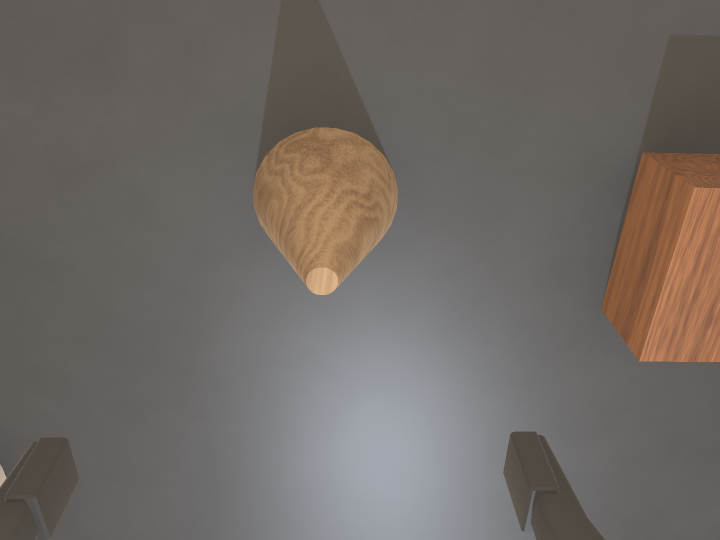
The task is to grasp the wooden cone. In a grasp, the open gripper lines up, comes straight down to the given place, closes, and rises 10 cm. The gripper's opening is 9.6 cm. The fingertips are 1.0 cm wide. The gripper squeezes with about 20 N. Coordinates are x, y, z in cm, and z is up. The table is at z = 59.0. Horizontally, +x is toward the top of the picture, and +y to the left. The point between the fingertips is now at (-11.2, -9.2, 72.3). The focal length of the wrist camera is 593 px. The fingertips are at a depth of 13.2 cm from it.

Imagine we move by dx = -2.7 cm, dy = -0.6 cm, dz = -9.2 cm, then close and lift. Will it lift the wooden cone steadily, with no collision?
No

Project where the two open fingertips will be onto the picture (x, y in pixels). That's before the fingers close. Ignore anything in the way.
(200, 324) and (452, 322)

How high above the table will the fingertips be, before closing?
4.0 cm

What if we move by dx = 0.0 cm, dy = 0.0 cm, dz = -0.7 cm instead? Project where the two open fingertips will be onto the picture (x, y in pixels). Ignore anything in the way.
(86, 434) and (498, 430)

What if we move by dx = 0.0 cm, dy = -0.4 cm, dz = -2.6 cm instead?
(131, 381) and (497, 377)
